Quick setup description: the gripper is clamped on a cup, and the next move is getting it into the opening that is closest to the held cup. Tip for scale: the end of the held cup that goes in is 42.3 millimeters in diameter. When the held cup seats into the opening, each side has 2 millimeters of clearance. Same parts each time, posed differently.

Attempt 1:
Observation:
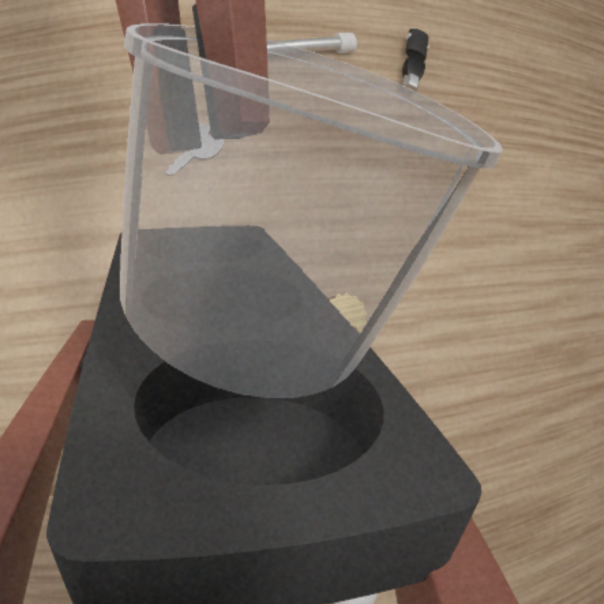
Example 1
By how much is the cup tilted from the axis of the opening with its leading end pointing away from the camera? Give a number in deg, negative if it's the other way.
14
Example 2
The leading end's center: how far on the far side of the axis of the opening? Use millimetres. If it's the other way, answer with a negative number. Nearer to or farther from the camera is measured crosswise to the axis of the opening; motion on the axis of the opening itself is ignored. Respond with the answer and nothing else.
0.1
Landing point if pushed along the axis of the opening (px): [243, 396]

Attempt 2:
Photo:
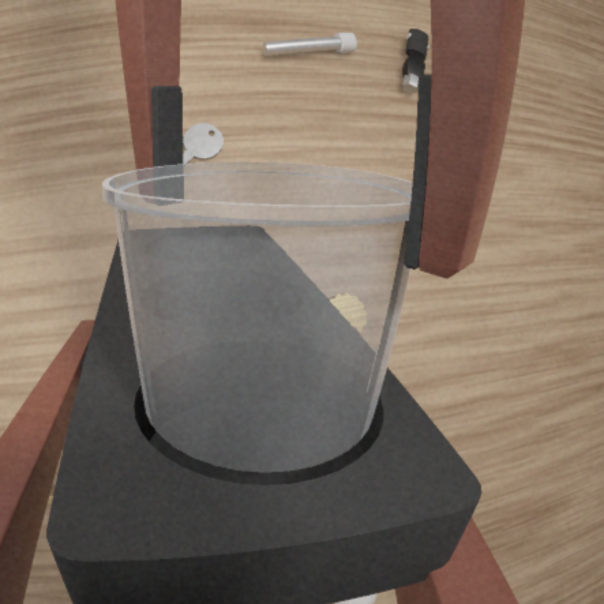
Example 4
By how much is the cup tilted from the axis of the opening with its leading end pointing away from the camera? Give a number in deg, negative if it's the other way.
0
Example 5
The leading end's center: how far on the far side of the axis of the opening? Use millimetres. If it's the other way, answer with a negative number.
0.0
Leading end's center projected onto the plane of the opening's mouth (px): [259, 397]

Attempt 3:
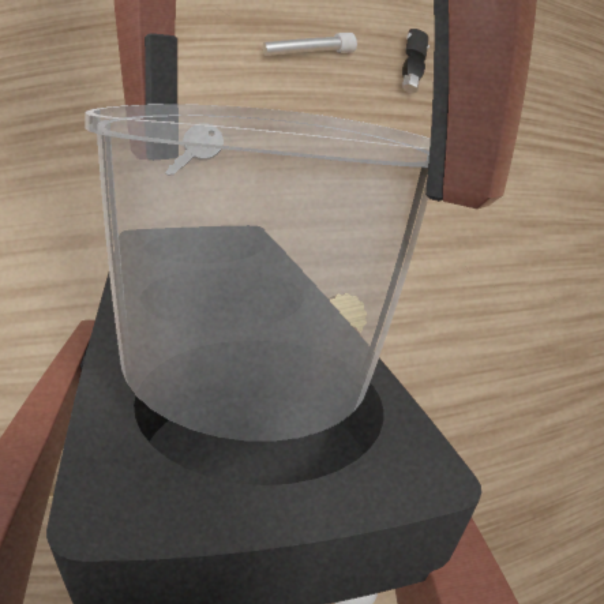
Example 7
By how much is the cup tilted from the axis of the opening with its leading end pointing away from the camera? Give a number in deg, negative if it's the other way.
4
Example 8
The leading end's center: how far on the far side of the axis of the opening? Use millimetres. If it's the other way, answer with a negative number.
-2.7
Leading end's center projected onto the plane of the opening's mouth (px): [244, 404]

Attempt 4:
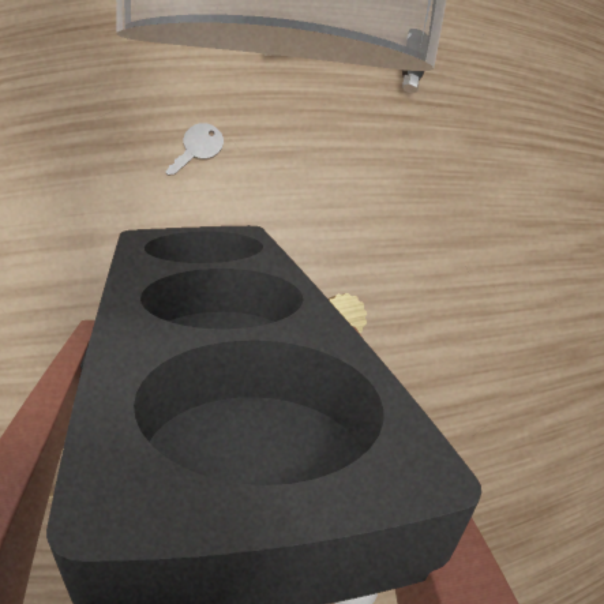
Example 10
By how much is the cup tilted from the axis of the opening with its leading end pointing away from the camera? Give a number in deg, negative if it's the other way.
4
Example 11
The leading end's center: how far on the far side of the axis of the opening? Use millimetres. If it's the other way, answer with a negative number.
-6.5
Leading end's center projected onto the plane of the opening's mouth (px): [263, 417]

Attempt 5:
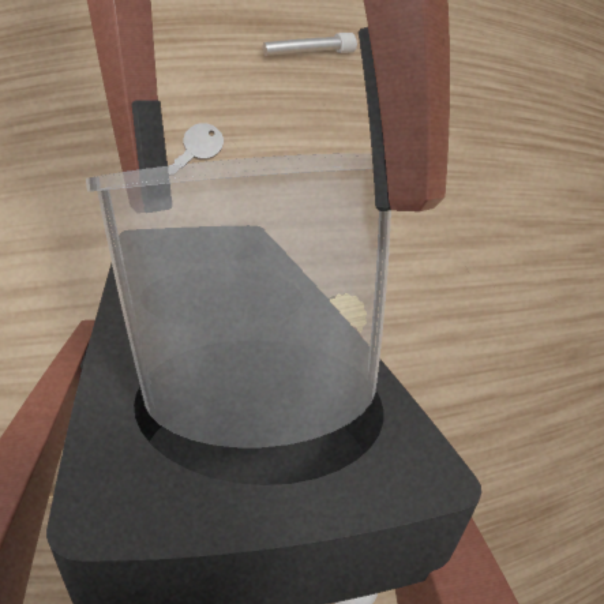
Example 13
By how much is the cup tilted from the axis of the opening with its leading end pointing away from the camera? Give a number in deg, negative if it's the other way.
-5
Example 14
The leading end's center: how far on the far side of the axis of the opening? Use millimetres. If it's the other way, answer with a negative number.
0.4
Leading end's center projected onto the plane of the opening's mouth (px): [258, 395]

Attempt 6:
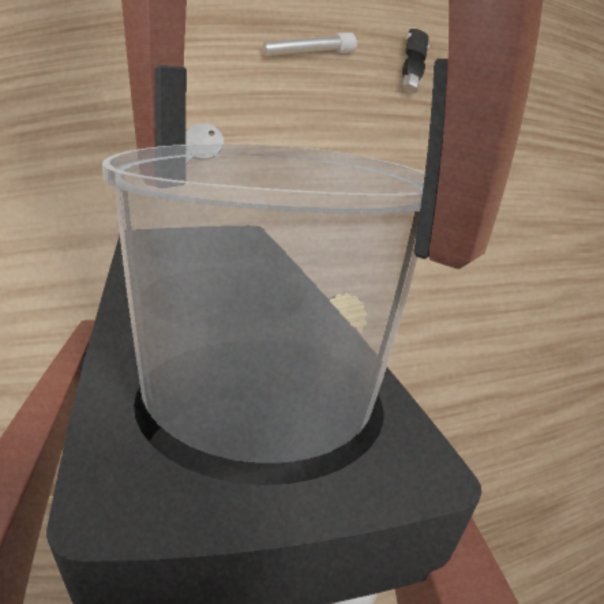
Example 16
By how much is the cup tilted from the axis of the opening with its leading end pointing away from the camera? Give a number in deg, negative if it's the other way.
2
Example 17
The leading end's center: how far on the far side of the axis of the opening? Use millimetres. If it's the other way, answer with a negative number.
-0.2
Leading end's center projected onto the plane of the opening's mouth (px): [257, 397]

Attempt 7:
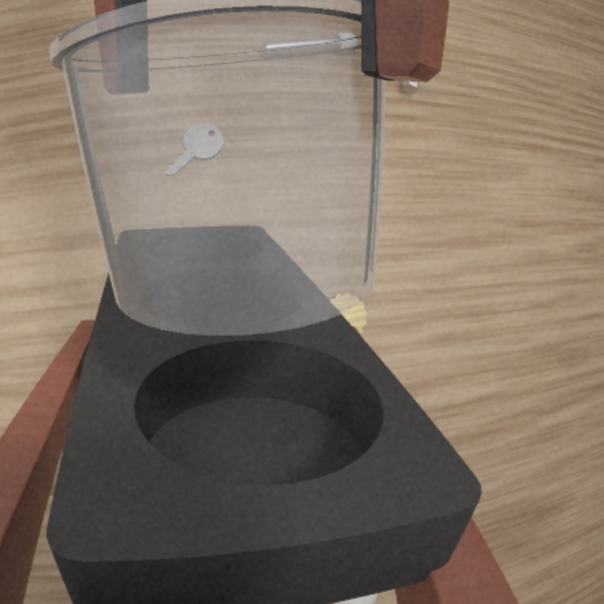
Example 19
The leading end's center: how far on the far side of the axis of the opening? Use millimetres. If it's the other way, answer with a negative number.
0.2
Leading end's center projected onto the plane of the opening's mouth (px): [241, 395]

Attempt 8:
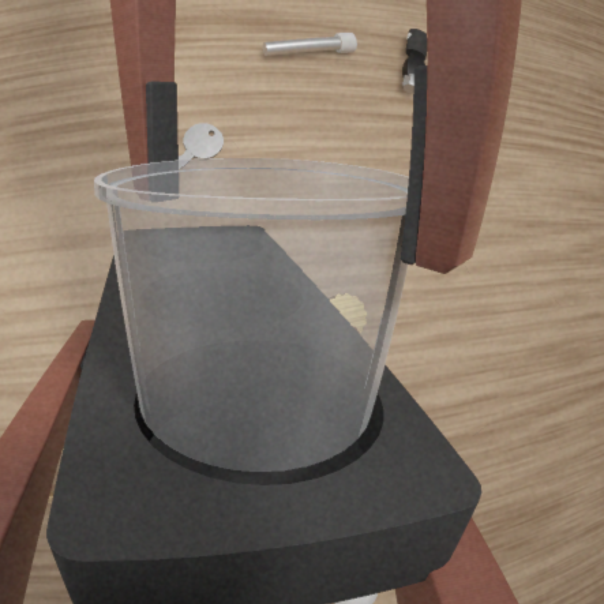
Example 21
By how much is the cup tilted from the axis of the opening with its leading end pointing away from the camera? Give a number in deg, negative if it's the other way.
0
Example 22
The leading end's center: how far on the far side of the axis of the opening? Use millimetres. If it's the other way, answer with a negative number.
-0.8
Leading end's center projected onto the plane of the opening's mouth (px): [255, 399]
